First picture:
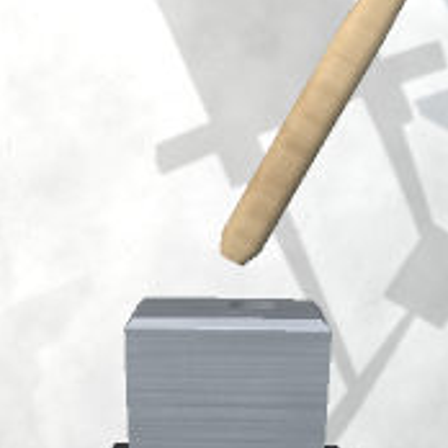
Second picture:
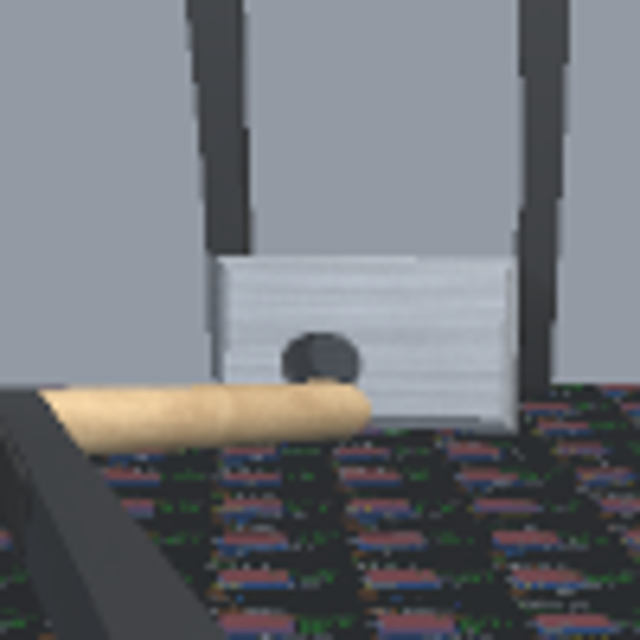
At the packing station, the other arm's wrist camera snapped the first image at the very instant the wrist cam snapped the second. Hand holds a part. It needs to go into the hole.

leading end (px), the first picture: [231, 259]
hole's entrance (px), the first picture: [254, 304]
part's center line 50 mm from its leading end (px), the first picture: [353, 49]
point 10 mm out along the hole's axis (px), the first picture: [256, 256]
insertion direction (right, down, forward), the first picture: [-0.01, 0.93, 0.36]
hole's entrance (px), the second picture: [321, 365]
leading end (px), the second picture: [352, 409]
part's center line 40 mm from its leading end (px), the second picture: [143, 419]
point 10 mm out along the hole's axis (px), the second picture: [312, 369]
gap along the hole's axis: 8 mm
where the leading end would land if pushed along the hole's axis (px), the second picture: [358, 404]
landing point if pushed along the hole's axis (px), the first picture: [230, 299]
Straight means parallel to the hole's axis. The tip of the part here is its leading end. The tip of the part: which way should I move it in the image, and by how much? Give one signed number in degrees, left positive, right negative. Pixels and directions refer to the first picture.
-28.1°
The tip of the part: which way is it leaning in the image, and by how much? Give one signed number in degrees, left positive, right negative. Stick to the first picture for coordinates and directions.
28.1°
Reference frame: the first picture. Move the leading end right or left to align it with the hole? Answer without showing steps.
right
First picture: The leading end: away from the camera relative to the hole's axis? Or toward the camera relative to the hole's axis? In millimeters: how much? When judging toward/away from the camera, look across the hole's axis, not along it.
away, 5 mm
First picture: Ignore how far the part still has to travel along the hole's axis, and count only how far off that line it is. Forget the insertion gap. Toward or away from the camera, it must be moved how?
Toward the camera
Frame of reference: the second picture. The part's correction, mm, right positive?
-5 mm
